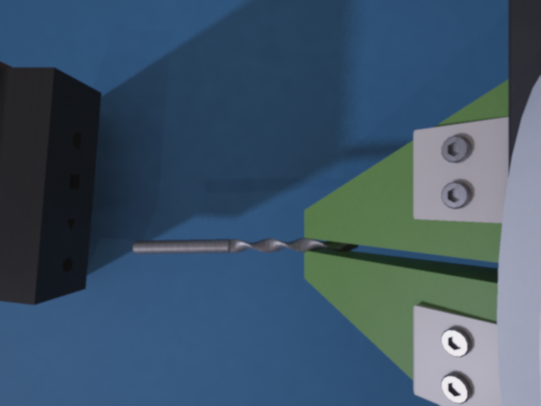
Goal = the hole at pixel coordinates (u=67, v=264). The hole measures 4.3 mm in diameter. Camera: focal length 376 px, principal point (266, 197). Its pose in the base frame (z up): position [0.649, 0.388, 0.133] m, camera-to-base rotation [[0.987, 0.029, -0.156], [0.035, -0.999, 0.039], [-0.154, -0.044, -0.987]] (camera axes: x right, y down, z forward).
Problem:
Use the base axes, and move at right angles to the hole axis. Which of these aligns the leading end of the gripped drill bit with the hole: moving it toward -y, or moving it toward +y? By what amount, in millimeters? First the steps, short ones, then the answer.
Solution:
Move toward the bottom of the picture ≈ 6.6 mm, along [-0.03, -0.99, 0.16]
Move away from the viewer ≈ 0.6 mm, along [0.00, -0.16, -0.99]
y: 6.6 × -0.99 + 0.6 × -0.16 = -6.6 mm
Final answer: 6.6 mm -y
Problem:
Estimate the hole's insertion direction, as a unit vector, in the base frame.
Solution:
[-1.00, 0.03, 0.00]
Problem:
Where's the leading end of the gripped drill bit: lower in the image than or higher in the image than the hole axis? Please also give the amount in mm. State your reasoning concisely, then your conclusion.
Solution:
Leading end at (135, 247), hole at (67, 264)
Gap along the axis ≈ 20.2 mm
Pushed straight in, it lands at (70, 241)
Its miss has a component of 23.2 px toward the top of the picture
Scale that way ≈ 3.53 px/mm
Offset = 23.2 / 3.53 = 6.6 mm
Final answer: 6.6 mm higher
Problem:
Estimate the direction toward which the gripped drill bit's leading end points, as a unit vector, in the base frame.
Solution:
[-1.00, -0.06, 0.01]
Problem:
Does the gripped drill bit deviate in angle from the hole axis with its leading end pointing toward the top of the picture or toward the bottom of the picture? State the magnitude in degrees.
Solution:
5° down
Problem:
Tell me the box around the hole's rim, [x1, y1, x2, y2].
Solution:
[62, 257, 72, 272]
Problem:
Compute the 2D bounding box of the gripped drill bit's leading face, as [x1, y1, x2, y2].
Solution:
[131, 240, 138, 254]
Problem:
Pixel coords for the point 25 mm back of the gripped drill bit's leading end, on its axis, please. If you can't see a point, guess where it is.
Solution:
(221, 246)
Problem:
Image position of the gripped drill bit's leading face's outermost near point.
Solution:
(131, 246)
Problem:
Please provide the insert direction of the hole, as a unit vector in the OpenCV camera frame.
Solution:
[-0.99, -0.06, 0.16]
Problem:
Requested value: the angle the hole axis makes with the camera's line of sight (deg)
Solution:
54
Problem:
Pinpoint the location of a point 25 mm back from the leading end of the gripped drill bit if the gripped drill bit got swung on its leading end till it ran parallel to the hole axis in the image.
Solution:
(220, 254)
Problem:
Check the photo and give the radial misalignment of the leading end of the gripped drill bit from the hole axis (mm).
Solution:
6.6
